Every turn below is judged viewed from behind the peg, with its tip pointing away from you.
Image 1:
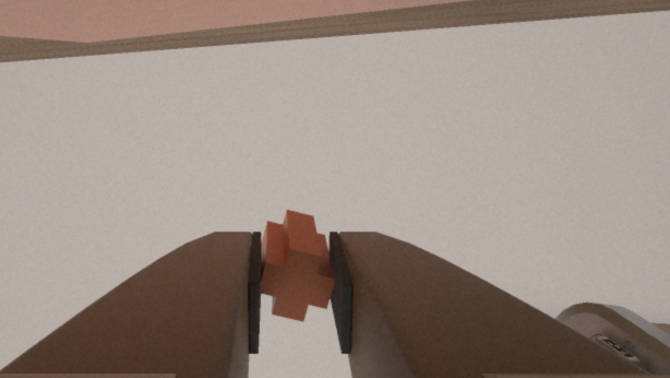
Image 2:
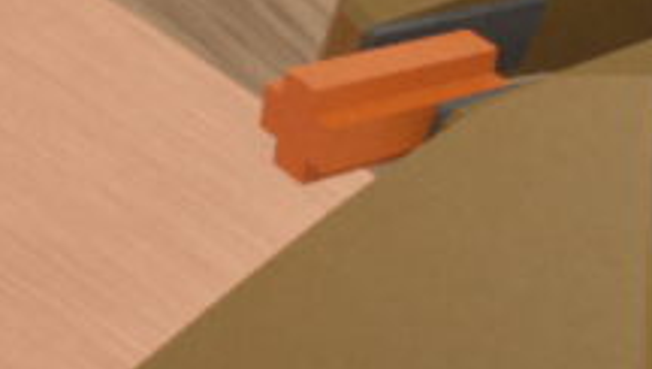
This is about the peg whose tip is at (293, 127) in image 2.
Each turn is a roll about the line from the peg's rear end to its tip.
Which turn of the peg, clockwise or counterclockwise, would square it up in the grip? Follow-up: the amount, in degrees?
14 deg counterclockwise
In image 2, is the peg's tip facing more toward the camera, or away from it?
toward
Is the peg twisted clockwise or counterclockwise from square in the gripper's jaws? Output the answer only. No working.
clockwise
